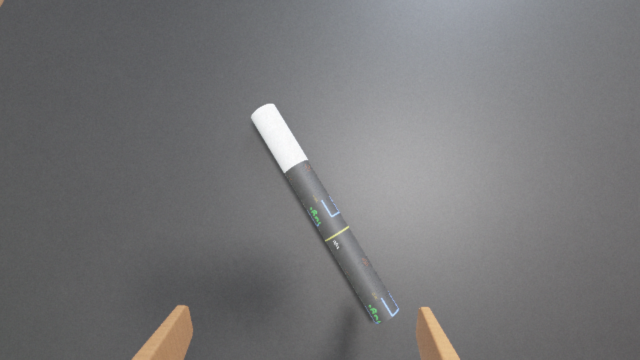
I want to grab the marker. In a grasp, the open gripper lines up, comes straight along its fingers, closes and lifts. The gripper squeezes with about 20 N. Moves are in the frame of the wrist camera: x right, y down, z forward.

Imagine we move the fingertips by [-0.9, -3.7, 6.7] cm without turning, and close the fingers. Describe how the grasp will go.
The fingers miss it, and close on air.

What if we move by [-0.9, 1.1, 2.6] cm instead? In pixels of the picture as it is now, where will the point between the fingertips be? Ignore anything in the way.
[286, 321]

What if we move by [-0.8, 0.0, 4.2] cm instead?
[290, 284]

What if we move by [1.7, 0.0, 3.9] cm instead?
[342, 286]

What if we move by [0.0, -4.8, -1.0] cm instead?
[301, 184]
